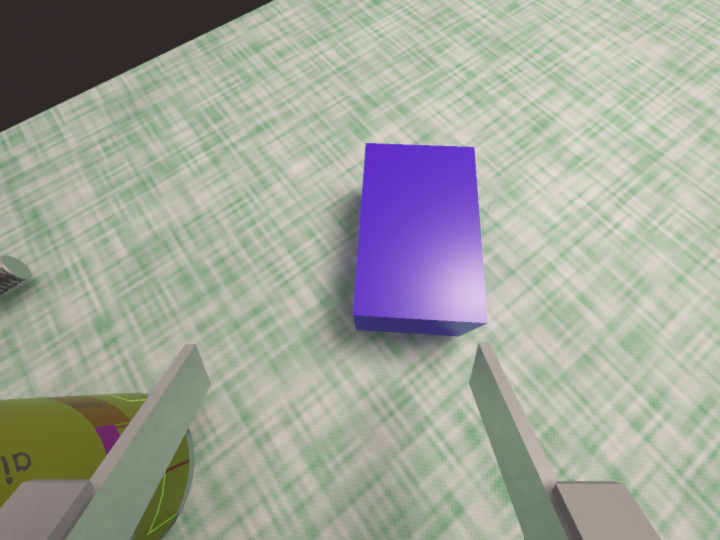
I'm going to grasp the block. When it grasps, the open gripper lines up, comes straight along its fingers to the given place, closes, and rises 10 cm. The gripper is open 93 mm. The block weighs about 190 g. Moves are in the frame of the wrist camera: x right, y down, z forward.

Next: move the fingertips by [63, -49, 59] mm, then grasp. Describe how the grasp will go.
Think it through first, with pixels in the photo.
Open fingertips: [376, 239] and [549, 237]
Their height above the table: 20 mm
Way in: a finger hits the block at [371, 302].
Answer: A finger hits the block on the way in.
